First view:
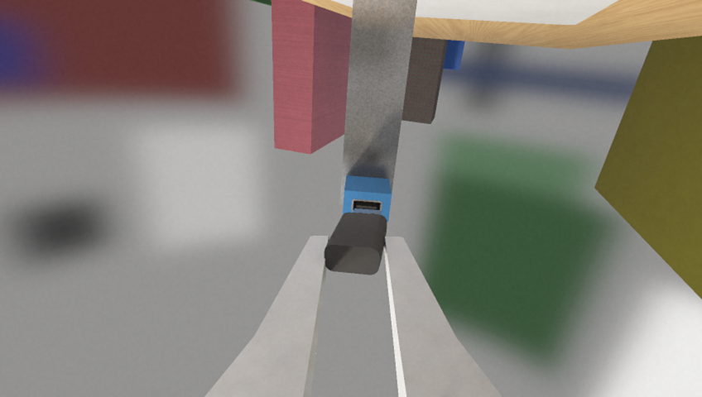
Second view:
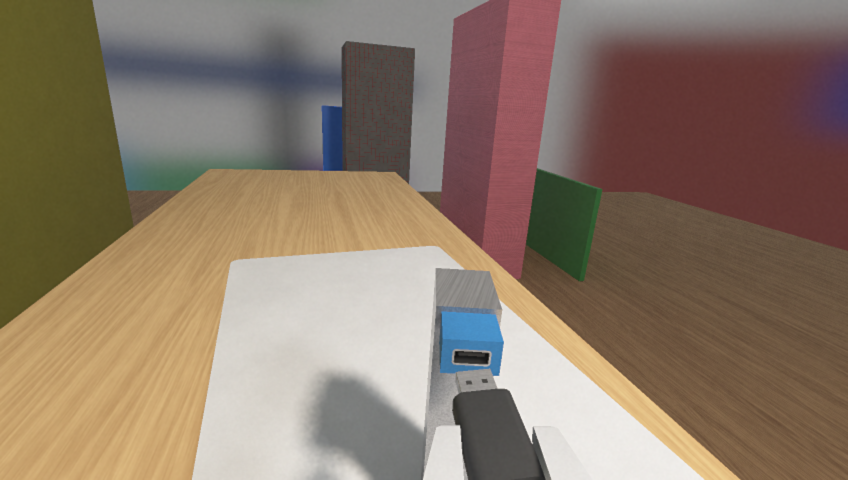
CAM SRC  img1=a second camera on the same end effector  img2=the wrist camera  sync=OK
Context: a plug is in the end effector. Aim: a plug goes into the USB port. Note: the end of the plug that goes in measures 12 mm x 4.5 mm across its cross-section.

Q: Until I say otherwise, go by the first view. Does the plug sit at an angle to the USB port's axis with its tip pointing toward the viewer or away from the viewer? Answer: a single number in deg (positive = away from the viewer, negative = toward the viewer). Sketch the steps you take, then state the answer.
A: Tip at (367, 214)
30 mm back along its center line: (357, 243)
If it were straight, that would be at (368, 251)
The difference has a component of 6.8 px toward the viewer
At about 2.39 px/mm, that's 6.8 / 2.39 = 2.8 mm
Its tail end leans asin(2.8 / 30) = 5° that way, so its tip points away from the viewer
So: 5
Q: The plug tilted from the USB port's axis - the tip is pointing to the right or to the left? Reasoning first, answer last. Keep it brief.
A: Tip at (367, 214)
30 mm back along its center line: (357, 243)
If it were straight, that would be at (368, 251)
The difference has a component of 11.2 px to the left
At about 2.79 px/mm, that's 11.2 / 2.79 = 4.0 mm
Its tail end leans asin(4.0 / 30) = 8° that way, so its tip points to the right
So: Right
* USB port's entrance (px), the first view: (366, 206)
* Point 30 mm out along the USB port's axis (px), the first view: (367, 239)
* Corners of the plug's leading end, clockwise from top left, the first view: (354, 208), (381, 210), (381, 219), (354, 217)
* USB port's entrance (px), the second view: (471, 357)
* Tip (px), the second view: (472, 374)
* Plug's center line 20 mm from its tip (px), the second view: (487, 421)
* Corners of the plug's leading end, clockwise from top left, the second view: (455, 371), (490, 368), (489, 378), (455, 381)
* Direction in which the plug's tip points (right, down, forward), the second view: [-0.14, -0.41, 0.90]
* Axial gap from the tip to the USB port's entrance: 9.1 mm
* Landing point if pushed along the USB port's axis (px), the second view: (470, 359)
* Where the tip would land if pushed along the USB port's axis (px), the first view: (367, 205)
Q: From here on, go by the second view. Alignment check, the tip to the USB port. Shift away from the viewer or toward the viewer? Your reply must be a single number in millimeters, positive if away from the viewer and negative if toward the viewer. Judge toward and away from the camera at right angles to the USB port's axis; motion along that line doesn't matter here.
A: -0.5
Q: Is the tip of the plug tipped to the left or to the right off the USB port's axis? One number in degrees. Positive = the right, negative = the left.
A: -7
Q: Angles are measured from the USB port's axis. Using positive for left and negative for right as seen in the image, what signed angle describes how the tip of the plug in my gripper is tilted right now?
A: 7°
